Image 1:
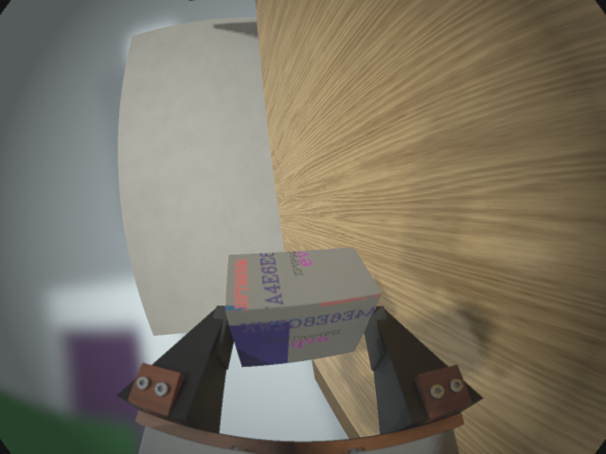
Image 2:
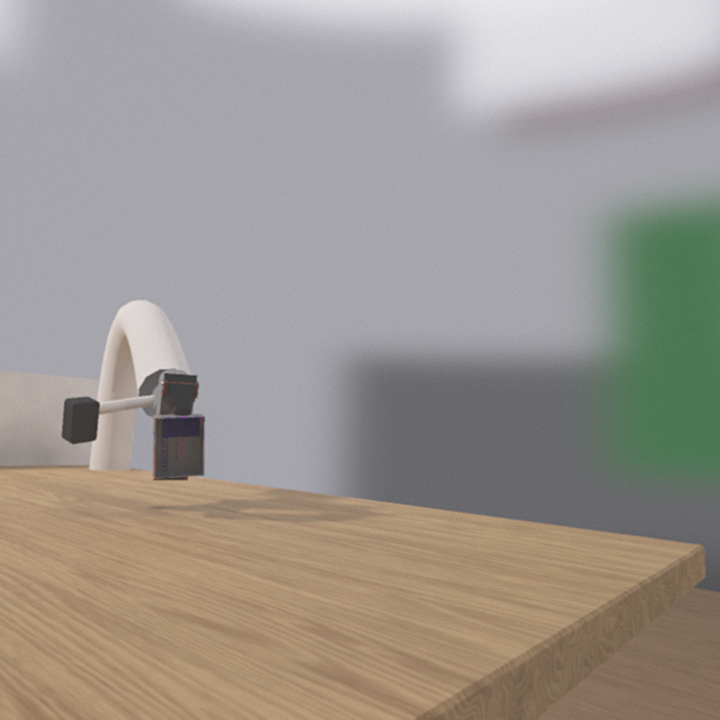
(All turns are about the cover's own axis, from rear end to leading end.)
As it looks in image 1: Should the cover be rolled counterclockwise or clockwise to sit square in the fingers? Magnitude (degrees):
4° counterclockwise

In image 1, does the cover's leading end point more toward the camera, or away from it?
Away
